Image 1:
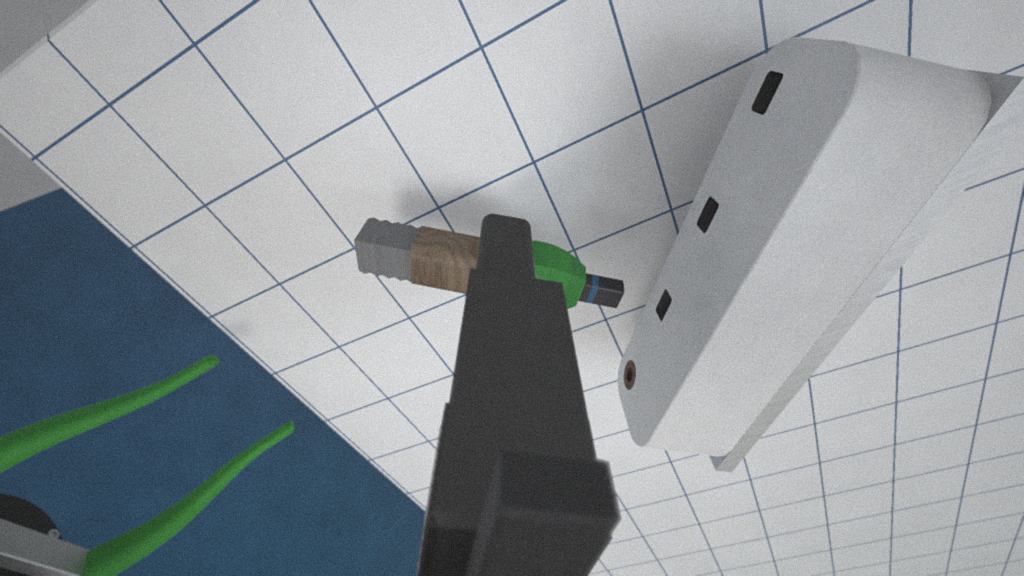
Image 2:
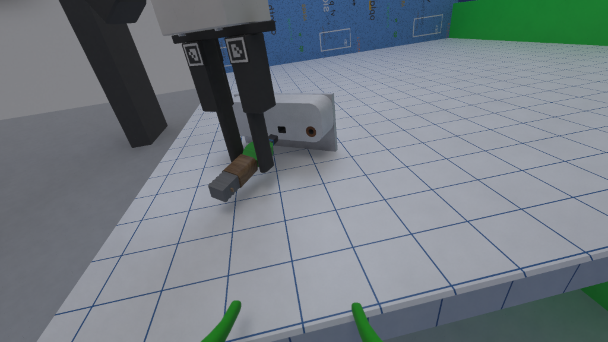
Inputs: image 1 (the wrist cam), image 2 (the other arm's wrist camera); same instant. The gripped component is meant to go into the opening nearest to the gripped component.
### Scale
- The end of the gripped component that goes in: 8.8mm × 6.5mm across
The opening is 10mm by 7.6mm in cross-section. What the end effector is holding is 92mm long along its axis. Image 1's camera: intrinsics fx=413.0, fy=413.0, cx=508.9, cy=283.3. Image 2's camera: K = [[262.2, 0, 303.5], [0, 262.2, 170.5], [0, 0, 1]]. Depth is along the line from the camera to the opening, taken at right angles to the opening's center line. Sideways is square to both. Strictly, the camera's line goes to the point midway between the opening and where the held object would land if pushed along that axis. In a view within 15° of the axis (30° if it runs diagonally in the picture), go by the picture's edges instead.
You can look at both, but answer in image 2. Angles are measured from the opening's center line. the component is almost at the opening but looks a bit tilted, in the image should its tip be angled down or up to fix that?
its tip should be angled down.
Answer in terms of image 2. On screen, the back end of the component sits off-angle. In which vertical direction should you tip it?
Up
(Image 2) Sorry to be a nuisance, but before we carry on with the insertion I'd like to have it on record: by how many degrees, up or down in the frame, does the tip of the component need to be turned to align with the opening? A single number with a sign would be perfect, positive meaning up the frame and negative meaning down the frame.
-5.2°
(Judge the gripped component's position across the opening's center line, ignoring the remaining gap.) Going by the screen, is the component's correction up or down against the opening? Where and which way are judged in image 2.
The correction is up on the screen.
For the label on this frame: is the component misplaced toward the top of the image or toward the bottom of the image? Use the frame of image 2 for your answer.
Bottom
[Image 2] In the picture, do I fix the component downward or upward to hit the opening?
Fix it upward in the picture.
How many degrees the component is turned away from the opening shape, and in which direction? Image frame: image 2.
11.7° clockwise
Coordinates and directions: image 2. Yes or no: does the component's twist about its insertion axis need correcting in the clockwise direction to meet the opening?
No
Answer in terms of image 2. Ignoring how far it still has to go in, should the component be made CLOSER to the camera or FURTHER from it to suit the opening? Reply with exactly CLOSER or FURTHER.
CLOSER
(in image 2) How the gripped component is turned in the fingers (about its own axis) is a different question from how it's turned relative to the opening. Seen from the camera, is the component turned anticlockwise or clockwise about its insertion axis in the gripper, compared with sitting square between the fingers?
Clockwise
